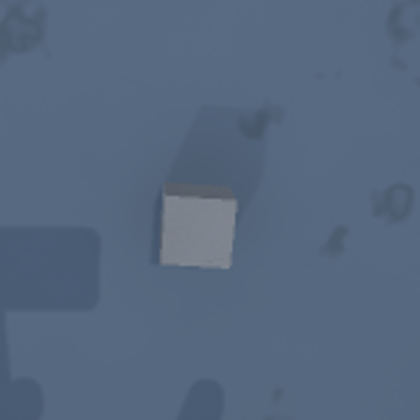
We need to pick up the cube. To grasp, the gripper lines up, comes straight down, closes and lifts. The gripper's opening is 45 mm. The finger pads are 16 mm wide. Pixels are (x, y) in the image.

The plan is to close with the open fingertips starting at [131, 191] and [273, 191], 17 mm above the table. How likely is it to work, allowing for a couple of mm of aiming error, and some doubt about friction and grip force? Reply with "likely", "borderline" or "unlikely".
borderline
